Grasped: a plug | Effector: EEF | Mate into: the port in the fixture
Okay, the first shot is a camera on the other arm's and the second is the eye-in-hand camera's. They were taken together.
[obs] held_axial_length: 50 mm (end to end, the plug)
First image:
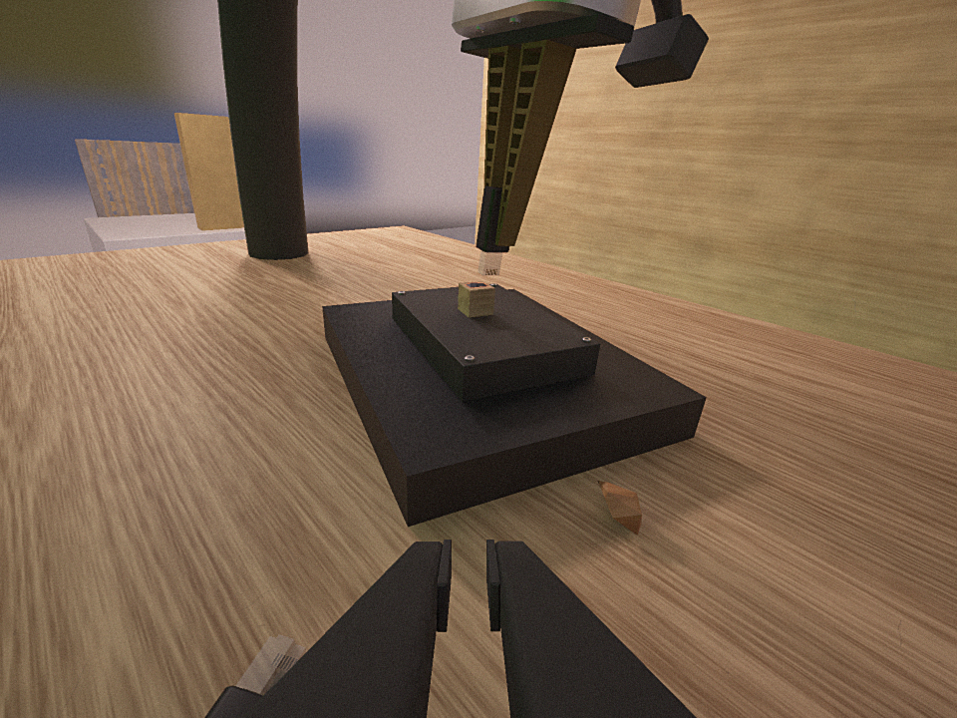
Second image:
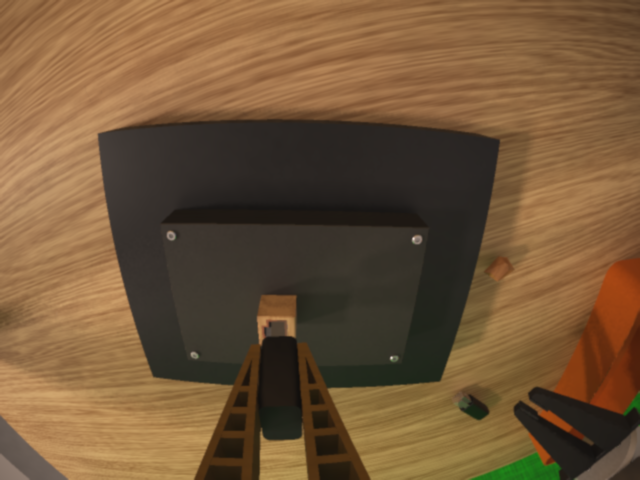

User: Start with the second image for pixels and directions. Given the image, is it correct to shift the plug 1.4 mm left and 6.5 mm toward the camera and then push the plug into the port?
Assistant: No. That move goes the wrong way. Swing the plug's rear end 3 degrees left and 4 degrees away from the camera, pivoting on its tip. Move the plug 1.4 mm left and 6.5 mm away from the camera. Then slide it straight in.
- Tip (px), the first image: (488, 274)
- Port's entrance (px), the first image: (476, 285)
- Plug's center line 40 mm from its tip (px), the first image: (498, 206)
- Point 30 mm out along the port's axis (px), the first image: (479, 236)
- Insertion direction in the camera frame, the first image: [-0.06, 0.90, 0.43]
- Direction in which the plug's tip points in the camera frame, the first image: [-0.14, 0.88, 0.45]
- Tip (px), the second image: (280, 331)
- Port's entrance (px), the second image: (276, 332)
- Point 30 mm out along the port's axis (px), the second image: (271, 381)
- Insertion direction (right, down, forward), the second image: [-0.04, -0.40, 0.91]
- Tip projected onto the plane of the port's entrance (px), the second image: (281, 321)
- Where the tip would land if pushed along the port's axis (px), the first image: (487, 285)
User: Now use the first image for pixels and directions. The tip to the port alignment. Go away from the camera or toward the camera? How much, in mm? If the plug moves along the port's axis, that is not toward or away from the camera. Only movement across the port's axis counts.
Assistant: Toward, 1.0 mm
